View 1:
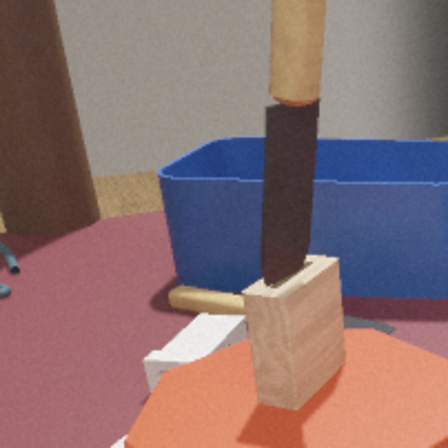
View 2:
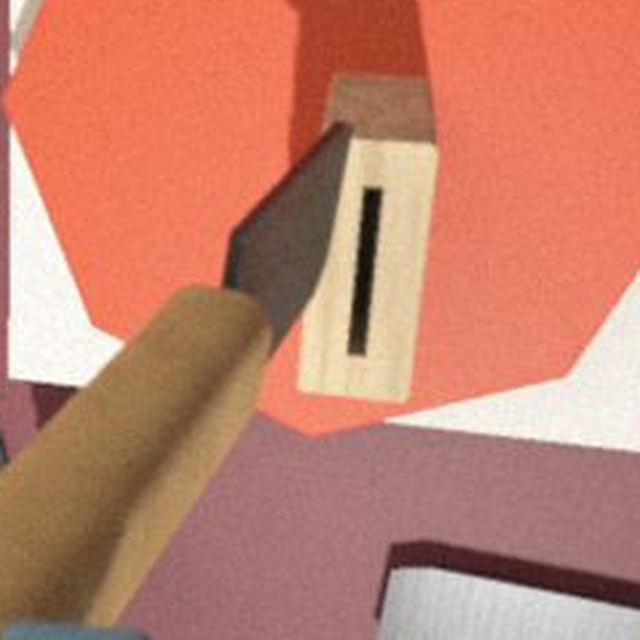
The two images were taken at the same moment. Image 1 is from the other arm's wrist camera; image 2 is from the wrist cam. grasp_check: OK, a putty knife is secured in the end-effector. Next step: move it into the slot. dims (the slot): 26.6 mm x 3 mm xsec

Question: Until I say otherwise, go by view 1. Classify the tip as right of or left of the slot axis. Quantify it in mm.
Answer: 2.8 mm left
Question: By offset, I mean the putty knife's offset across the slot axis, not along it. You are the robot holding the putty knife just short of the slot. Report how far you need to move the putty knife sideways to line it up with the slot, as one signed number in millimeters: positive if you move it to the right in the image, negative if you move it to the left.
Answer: +2.8 mm
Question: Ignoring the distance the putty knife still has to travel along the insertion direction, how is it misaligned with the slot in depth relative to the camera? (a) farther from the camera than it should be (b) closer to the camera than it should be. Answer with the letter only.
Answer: b
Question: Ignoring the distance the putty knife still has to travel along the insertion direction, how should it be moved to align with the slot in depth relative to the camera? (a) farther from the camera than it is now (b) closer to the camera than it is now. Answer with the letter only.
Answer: a
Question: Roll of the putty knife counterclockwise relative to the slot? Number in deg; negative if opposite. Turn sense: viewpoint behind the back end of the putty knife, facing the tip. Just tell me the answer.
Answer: -5
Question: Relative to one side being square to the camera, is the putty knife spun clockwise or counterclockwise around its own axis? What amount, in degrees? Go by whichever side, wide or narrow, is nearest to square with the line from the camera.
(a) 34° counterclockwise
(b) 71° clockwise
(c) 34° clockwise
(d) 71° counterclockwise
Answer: c
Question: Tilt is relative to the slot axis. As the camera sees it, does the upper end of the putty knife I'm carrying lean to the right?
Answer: Yes
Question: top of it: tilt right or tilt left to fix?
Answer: left
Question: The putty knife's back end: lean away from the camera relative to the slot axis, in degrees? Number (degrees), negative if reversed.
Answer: -5
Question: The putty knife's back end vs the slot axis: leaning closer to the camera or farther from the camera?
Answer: Closer
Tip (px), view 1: (284, 277)
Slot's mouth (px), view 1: (292, 274)
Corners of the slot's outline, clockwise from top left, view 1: (269, 287), (307, 261), (314, 262), (277, 288)
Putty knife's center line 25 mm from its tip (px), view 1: (288, 206)
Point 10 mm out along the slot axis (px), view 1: (289, 247)
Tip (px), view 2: (337, 194)
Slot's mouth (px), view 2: (364, 273)
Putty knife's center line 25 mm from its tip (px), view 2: (294, 249)
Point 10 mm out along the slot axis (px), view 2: (362, 298)
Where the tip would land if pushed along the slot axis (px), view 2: (339, 185)
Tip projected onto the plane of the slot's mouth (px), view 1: (286, 289)
